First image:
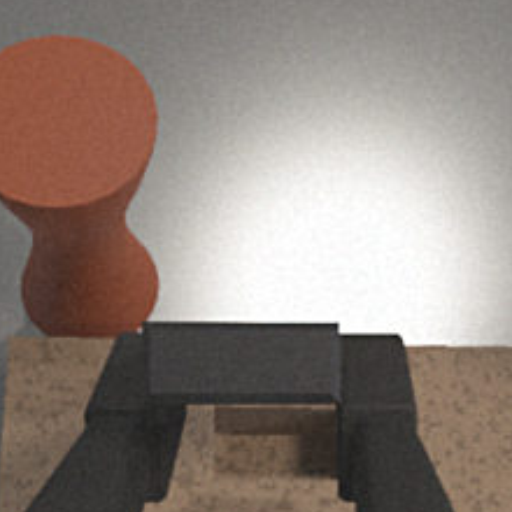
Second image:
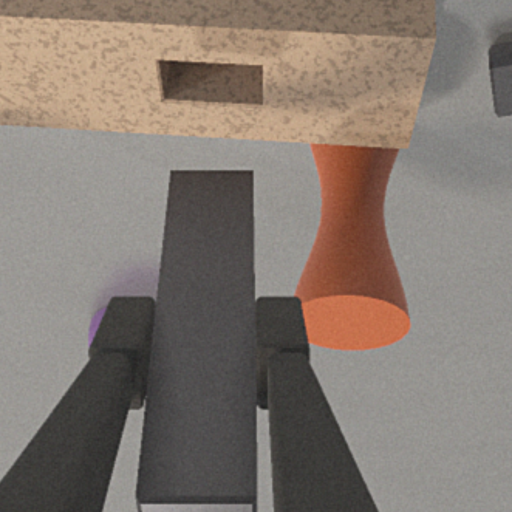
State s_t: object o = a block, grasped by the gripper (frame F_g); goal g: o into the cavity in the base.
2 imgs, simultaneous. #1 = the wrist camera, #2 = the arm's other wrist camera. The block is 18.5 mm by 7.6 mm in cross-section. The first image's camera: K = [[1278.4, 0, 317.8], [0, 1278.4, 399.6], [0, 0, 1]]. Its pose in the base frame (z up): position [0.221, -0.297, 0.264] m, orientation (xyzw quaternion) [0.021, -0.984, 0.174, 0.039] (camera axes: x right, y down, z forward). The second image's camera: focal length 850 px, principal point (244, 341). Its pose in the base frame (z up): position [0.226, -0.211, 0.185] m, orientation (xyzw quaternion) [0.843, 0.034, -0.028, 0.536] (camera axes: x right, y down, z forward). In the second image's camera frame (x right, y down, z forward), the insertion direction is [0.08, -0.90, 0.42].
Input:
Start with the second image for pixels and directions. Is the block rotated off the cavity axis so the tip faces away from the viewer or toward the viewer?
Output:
away
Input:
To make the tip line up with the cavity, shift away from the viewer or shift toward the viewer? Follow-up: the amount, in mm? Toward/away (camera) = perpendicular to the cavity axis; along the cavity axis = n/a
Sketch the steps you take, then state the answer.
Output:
The second image: tip at (212, 182), cavity at (211, 85)
The first image: tip at (273, 381), cavity at (281, 441)
Let g be the gap along the axis, d the offset away from the second image's camera, and s the offset to the right in the second image
s ≈ 3.0 mm
In the second image it looks 20.8 mm out along the axis: 0.75 g + 0.66 d - 0.01 s = 20.8
In the first image it looks 9.3 mm out along the axis: 0.32 g + 0.95 d - 0.05 s = 9.3
Solving: g = 27.0 mm, d = 0.8 mm
Final answer: 0.8 mm toward
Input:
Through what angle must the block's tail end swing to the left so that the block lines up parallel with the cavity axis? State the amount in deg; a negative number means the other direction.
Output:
2
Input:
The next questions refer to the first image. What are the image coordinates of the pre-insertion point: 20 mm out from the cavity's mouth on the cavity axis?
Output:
(288, 404)
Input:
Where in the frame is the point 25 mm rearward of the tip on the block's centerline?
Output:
(267, 377)
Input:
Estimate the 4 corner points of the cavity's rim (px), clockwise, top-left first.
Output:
(214, 405), (348, 407), (349, 478), (213, 476)
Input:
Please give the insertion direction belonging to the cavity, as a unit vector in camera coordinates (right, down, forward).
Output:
[-0.08, 0.34, 0.94]
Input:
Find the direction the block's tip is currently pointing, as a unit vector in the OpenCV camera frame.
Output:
[0.00, 0.01, 1.00]
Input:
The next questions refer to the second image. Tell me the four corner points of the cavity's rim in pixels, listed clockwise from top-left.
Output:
(157, 61), (262, 67), (262, 107), (163, 101)
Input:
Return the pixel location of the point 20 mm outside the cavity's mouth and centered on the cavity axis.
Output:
(202, 152)
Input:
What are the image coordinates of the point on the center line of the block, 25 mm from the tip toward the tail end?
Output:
(209, 252)
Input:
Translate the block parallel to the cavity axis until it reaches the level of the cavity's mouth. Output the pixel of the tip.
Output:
(223, 89)
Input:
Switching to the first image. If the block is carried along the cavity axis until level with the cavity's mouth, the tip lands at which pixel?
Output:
(266, 434)
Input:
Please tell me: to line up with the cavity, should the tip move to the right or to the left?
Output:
right
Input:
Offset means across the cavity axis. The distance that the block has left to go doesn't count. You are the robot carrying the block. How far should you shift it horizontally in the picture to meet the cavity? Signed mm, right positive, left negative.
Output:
+3.0 mm
